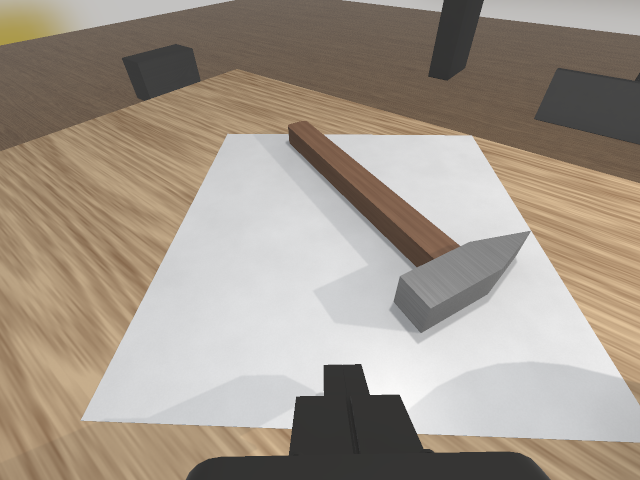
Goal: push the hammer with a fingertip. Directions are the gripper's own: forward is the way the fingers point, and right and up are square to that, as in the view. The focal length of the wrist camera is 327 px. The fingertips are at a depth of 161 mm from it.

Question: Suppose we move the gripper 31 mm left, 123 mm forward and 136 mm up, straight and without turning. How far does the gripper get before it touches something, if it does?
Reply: All the way
